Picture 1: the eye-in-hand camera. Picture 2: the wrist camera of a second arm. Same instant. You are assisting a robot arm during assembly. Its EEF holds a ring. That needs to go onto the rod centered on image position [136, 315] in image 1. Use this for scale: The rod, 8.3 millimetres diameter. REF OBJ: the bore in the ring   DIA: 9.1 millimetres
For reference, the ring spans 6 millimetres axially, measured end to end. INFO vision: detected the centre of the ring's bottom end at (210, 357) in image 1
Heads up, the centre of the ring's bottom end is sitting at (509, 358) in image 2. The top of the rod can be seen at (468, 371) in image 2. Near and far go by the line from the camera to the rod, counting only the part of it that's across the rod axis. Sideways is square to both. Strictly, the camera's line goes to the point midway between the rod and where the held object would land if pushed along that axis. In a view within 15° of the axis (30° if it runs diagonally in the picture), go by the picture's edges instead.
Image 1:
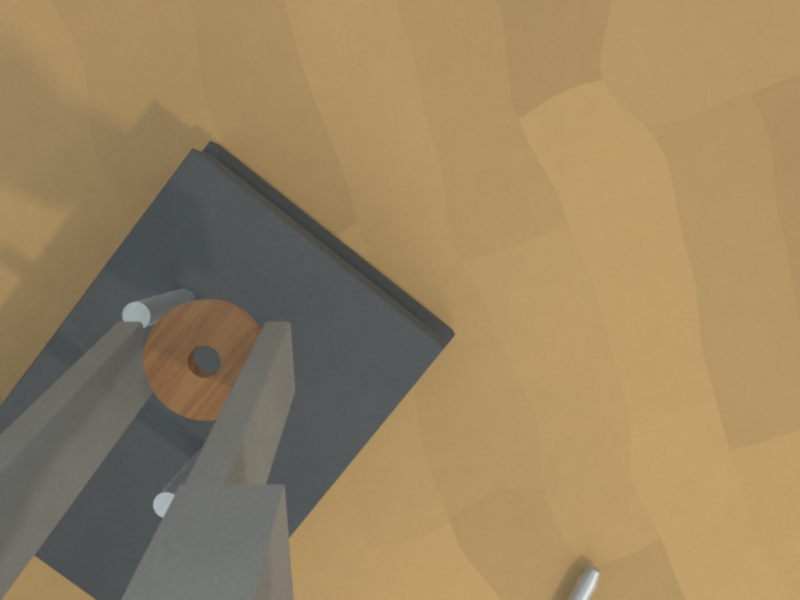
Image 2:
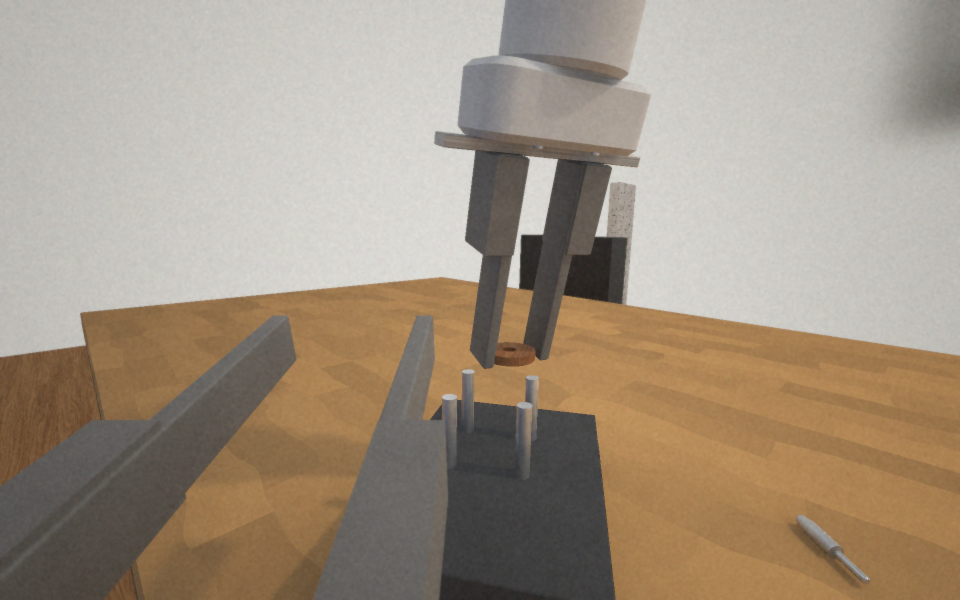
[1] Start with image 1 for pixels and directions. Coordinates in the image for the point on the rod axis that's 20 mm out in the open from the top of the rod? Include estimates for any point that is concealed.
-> (104, 326)
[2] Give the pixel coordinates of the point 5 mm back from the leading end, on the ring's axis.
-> (205, 361)
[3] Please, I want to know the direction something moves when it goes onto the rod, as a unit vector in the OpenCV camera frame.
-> [0.00, -0.11, 0.99]
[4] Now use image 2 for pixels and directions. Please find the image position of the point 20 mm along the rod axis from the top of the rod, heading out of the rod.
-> (468, 341)
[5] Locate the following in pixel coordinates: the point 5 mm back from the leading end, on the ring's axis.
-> (509, 350)
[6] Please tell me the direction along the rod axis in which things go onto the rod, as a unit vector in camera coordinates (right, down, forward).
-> [-0.02, 0.98, 0.18]
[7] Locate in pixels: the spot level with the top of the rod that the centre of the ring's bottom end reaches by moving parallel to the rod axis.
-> (508, 371)
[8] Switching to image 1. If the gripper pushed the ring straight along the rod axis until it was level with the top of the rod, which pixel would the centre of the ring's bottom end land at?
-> (219, 351)
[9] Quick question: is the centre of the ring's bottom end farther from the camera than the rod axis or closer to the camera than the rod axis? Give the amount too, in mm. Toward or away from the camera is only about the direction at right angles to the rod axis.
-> 17.5 mm closer
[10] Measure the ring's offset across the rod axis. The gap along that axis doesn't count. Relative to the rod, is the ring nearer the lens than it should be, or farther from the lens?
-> Nearer
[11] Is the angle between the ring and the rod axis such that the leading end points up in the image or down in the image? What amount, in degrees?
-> 0.0°
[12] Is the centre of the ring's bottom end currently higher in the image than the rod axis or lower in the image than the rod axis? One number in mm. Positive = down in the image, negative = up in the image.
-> 19.9
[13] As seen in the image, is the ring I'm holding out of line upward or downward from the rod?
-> downward
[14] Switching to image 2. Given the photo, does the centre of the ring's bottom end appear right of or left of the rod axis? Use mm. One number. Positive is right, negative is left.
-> 26.4
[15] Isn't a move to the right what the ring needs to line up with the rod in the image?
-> No
